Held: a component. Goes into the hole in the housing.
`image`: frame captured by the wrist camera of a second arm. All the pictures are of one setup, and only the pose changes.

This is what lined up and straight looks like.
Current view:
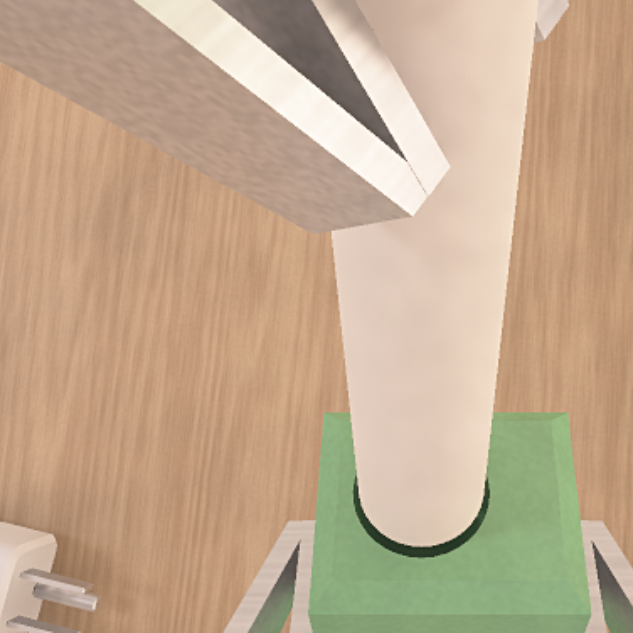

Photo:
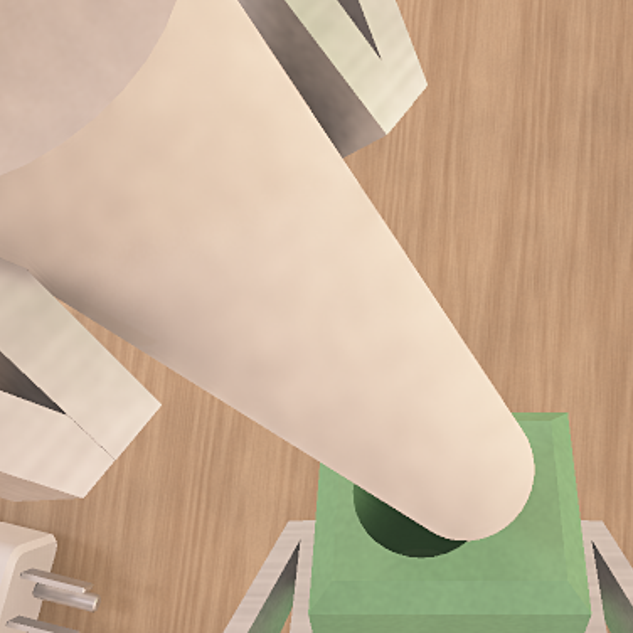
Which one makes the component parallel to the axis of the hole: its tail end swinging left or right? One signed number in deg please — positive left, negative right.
-14
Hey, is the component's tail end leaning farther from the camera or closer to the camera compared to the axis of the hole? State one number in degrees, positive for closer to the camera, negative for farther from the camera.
16
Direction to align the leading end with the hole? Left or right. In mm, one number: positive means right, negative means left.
-4.6
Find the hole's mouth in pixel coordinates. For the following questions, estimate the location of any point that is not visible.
[421, 490]

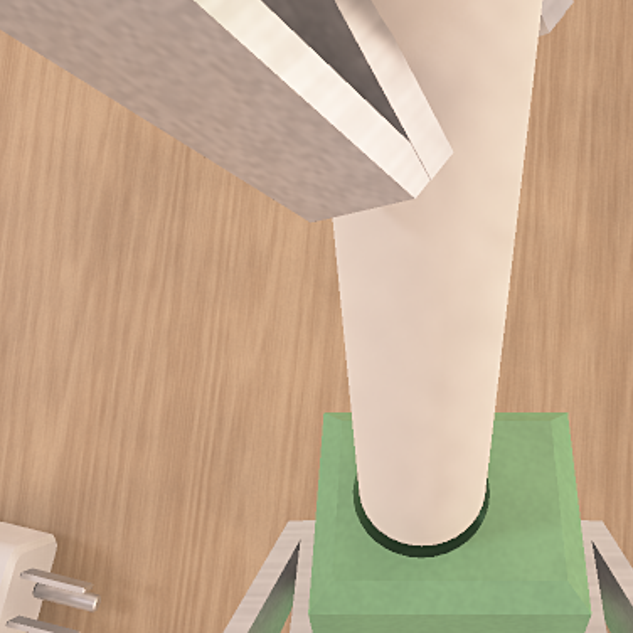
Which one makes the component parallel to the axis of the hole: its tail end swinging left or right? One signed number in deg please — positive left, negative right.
0
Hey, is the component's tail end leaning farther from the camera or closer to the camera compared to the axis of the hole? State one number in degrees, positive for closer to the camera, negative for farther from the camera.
0
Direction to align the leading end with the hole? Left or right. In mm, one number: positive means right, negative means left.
-0.1
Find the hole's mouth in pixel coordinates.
[421, 490]

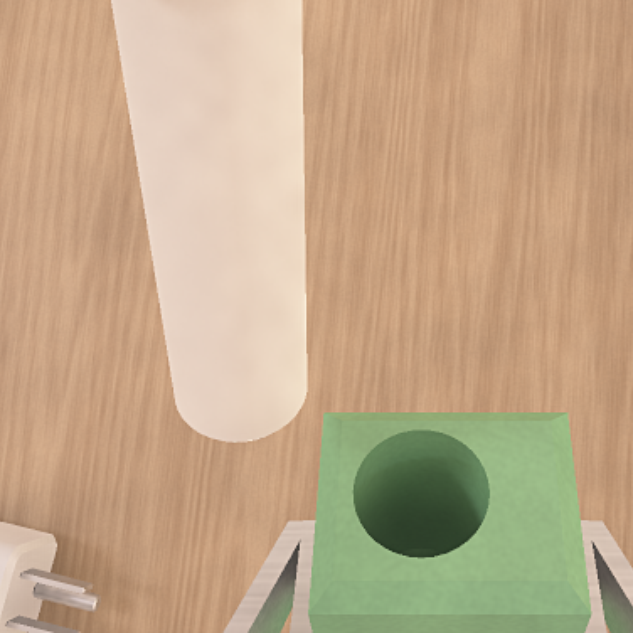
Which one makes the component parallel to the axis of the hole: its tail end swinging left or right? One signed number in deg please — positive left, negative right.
5
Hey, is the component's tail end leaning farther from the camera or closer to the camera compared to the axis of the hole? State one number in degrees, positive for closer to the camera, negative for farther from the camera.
-6
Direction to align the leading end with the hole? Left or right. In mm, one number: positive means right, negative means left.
16.6
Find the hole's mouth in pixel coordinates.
[421, 490]

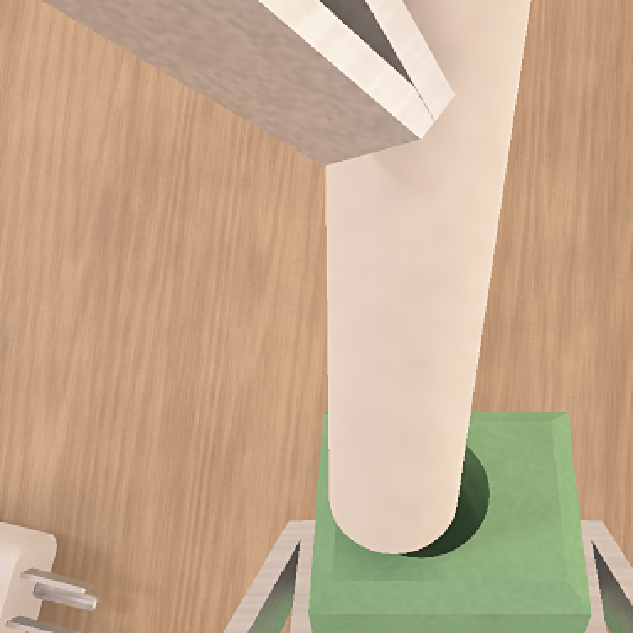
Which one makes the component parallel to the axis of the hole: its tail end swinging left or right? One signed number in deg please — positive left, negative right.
3
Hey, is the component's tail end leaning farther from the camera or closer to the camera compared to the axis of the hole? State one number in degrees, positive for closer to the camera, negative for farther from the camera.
-7
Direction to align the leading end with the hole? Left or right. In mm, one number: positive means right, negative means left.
2.9
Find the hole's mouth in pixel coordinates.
[421, 490]

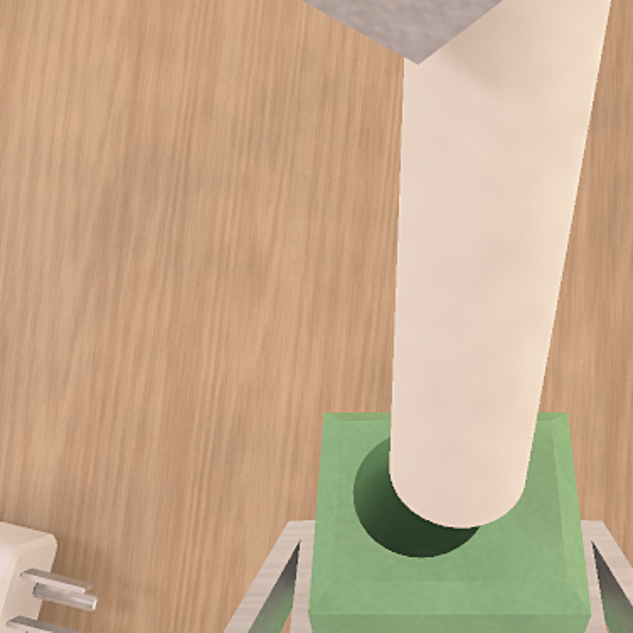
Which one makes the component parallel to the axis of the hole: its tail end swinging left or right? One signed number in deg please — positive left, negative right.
2
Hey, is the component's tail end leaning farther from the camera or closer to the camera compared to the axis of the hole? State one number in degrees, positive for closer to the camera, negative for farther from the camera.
-10
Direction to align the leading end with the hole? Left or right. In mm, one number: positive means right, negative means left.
-3.5
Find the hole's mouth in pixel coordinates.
[421, 490]

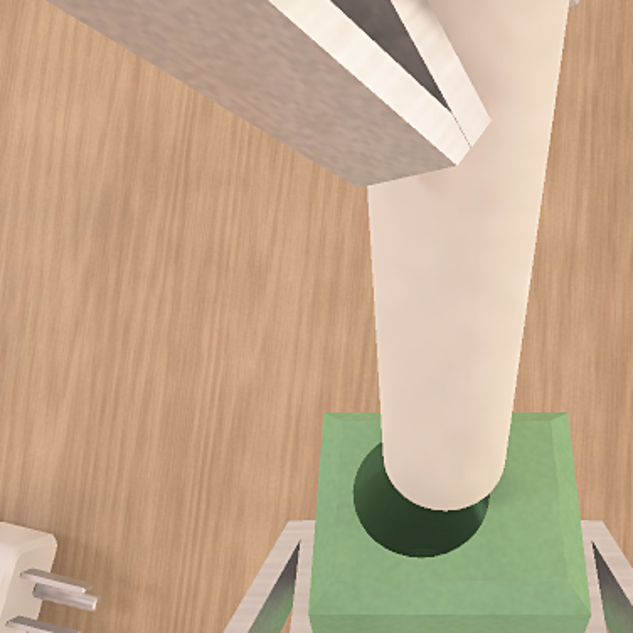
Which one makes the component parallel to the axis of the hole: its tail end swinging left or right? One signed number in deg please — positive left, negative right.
0
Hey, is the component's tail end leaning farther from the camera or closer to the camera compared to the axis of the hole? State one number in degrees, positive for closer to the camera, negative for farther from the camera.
0
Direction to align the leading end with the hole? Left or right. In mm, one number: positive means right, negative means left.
-2.3
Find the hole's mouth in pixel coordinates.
[421, 490]

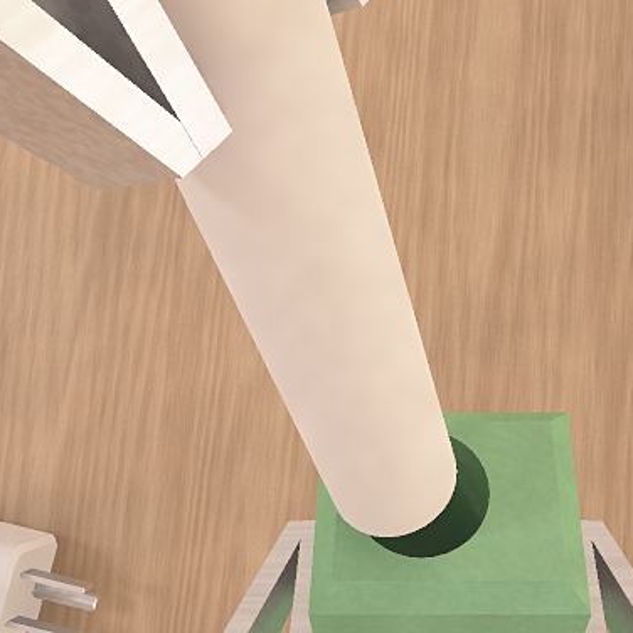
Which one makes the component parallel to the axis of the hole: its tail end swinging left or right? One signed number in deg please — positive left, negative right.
-10
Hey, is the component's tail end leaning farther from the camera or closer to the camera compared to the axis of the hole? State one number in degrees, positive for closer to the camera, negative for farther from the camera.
-2
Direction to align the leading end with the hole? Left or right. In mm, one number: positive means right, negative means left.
2.7
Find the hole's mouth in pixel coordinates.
[421, 490]
